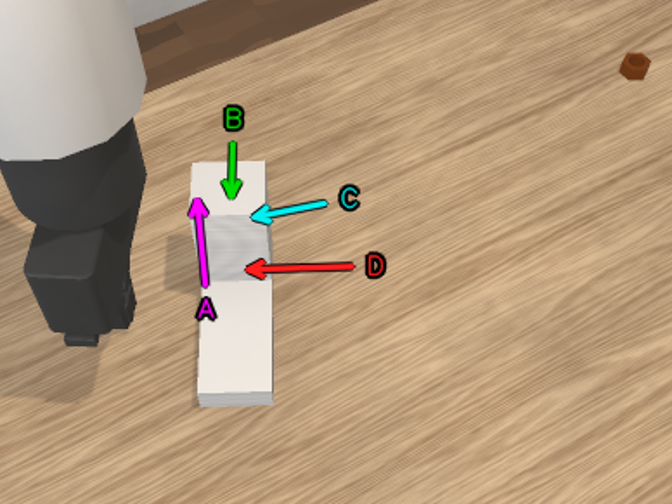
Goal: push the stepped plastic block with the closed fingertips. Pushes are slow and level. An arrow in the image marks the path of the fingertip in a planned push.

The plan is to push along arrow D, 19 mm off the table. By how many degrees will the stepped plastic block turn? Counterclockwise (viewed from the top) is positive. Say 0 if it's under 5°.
0

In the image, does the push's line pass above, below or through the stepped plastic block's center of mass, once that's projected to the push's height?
Through it

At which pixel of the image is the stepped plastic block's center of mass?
(235, 263)

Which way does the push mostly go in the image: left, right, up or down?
left
